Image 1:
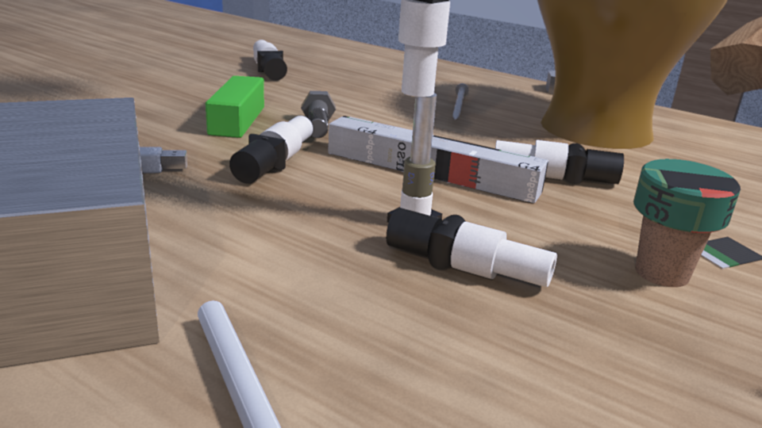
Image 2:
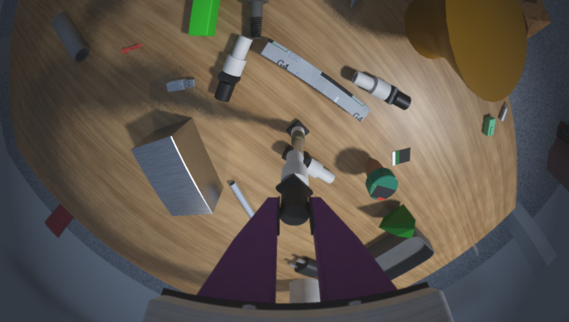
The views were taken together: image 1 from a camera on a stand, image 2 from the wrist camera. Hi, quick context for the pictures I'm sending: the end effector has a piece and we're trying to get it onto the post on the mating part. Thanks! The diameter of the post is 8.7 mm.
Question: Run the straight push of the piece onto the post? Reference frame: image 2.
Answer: No. Move the piece 3.3 mm to the right and 1.8 mm away from the viewer. Then push it straight on.
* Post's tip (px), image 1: x=426, y=94
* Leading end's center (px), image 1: x=417, y=92
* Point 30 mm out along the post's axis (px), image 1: x=433, y=20
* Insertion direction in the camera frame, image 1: [-0.06, 0.89, 0.45]
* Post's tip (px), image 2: x=298, y=158
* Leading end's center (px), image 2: x=294, y=156
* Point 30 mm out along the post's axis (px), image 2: x=299, y=180
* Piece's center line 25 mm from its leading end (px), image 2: x=294, y=174
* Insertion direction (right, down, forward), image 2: [0.04, -0.53, 0.85]
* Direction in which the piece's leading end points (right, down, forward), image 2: [0.04, -0.53, 0.85]
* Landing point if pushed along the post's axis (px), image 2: x=294, y=156
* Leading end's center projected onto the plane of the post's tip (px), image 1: x=417, y=92
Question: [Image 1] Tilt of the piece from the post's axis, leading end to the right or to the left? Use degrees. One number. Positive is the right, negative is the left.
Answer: 0
